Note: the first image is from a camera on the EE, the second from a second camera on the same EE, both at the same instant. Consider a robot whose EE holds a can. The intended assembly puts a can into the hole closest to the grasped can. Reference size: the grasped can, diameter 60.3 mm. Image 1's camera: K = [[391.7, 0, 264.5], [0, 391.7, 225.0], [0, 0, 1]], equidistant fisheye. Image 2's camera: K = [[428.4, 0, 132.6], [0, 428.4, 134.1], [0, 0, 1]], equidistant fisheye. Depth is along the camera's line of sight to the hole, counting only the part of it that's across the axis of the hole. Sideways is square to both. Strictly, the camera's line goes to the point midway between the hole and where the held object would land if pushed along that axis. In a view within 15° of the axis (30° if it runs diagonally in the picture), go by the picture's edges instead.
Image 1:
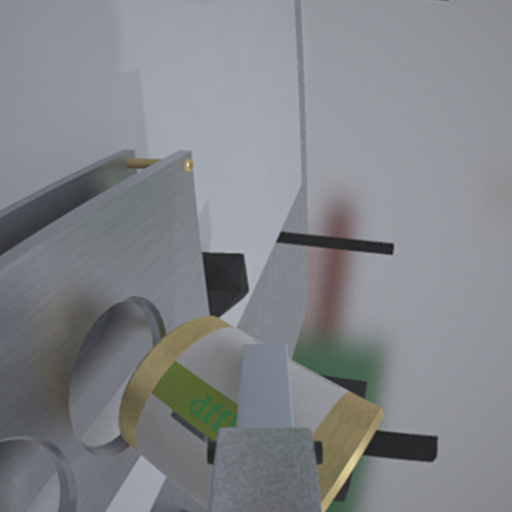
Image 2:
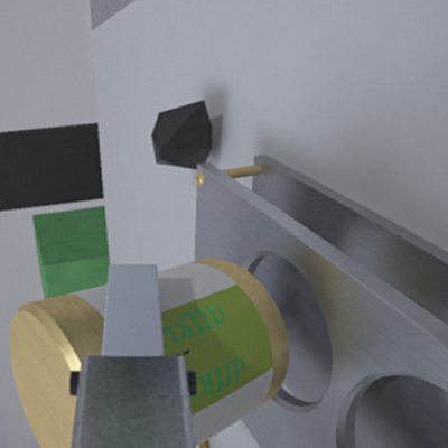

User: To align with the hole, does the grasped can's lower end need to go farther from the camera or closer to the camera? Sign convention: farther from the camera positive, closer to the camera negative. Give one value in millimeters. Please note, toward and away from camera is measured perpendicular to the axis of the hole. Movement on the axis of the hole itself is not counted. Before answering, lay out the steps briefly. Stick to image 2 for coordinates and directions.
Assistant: Image 2: leading end at x=225, y=334, hole at x=276, y=333
Image 1: leading end at x=175, y=381, hole at x=126, y=378
Let g be the gap along the axis, d the offset away from image 2's camera, and s the offset downward in image 2
s ≈ -6.0 mm
In image 2 it looks 17.7 mm out along the axis: 0.87 g + 0.49 d + 0.01 s = 17.7
In image 1 it looks -4.7 mm across the axis (down is positive): -0.98 d + 0.2 s = -4.7
Solving: g = 18.4 mm, d = 3.6 mm
Final answer: -3.6
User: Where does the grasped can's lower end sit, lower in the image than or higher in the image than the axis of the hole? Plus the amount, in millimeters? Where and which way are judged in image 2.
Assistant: 6.0 mm higher
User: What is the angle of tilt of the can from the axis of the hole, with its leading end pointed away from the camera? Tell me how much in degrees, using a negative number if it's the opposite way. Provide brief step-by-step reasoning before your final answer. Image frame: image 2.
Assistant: If it were straight, the can would be seen about 67° from end-on
It's seen about 48° from end-on
Its rear end leans 67 - 48 = 19° closer to the camera, so its leading end points farther from the camera
Final answer: 19
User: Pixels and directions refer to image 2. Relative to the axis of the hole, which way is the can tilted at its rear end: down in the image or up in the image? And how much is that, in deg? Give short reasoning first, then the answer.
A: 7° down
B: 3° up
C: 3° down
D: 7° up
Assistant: Leading end at x=225, y=334
50 mm back along its center line: x=110, y=382
If it were straight, that would be at x=91, y=366
The difference has a component of 19.3 px down in the image
At about 2.99 px/mm, that's 19.3 / 2.99 = 6.5 mm
Its rear end leans asin(6.5 / 50) = 7° that way, so its leading end points up in the image
Final answer: A
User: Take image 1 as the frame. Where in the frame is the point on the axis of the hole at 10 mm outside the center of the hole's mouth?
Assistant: x=147, y=385
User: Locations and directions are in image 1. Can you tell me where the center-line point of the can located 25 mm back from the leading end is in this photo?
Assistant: x=226, y=418
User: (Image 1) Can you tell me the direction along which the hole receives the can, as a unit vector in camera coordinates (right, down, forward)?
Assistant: [-0.96, -0.10, 0.27]
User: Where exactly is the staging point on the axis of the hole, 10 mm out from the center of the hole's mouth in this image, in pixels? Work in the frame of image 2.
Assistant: x=253, y=341
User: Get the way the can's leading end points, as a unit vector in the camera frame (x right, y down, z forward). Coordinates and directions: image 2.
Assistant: [0.81, -0.03, 0.58]
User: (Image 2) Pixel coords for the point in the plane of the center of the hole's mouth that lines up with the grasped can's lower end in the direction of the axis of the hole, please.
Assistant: x=267, y=321
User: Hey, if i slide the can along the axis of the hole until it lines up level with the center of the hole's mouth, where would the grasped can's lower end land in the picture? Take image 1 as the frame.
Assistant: x=135, y=369
